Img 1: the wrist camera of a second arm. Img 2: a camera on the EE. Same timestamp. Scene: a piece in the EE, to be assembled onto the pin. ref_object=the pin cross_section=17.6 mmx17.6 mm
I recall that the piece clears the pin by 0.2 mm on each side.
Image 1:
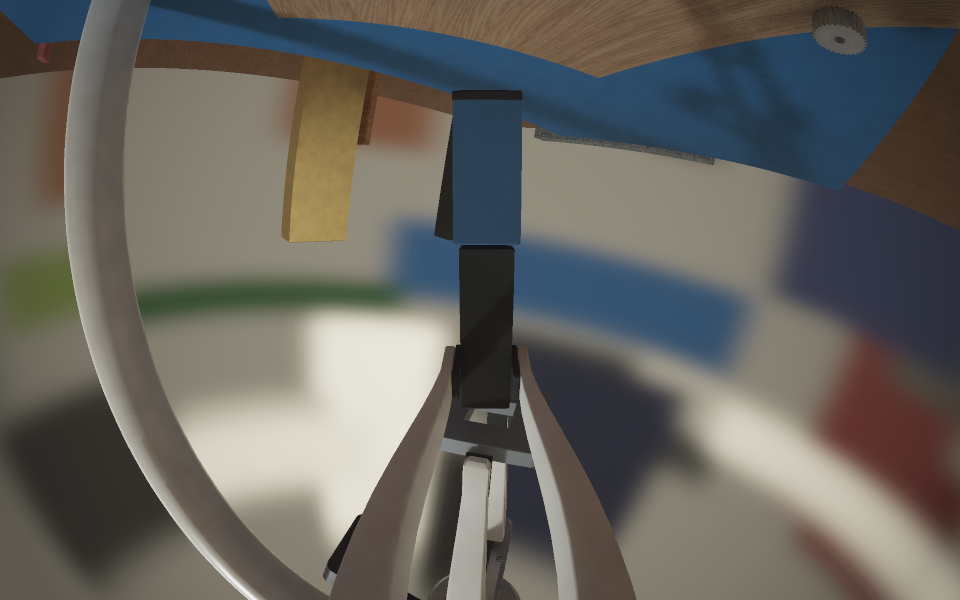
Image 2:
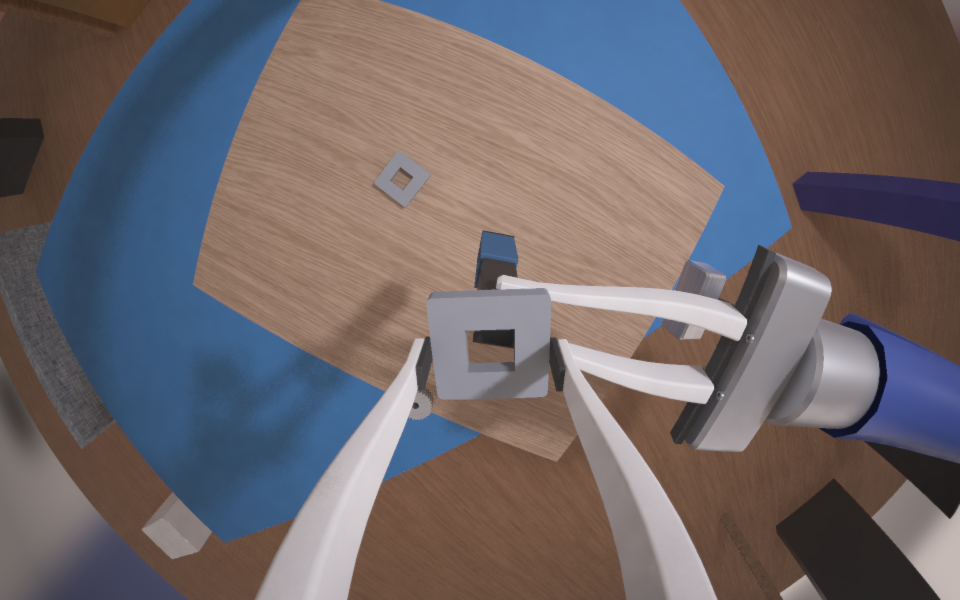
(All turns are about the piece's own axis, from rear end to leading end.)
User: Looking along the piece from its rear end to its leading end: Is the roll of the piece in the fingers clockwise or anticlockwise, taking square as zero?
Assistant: Anticlockwise

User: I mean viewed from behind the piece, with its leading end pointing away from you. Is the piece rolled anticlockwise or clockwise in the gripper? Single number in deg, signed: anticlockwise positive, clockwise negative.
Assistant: 2

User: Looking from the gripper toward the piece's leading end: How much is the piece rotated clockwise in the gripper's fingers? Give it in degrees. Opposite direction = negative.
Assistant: -2

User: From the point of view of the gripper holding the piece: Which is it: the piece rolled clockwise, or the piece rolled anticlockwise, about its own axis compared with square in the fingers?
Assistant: Anticlockwise
